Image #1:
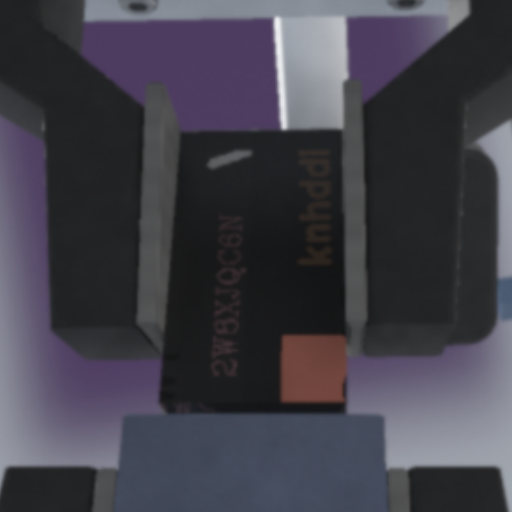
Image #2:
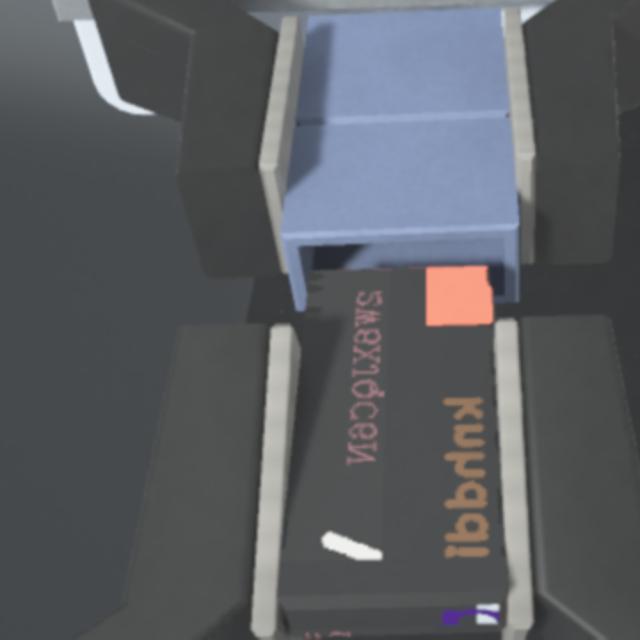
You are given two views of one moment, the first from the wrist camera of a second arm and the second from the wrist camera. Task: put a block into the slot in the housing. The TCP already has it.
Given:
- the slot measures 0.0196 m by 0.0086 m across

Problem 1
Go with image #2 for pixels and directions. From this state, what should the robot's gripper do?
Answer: It's lined up and straight, so guide it straight in.
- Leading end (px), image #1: [254, 423]
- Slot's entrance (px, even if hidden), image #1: [256, 438]
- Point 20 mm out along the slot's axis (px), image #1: [262, 253]
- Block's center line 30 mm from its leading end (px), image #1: [262, 161]
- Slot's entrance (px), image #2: [403, 271]
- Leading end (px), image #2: [401, 283]
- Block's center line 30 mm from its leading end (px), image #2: [394, 587]
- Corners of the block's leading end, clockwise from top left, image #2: [317, 269], [482, 265], [481, 296], [322, 300]
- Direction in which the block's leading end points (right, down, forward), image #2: [-0.02, -0.67, 0.74]
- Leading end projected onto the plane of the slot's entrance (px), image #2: [401, 270]
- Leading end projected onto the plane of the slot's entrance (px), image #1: [254, 439]
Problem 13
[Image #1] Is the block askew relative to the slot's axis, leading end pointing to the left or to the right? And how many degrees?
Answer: 0 degrees
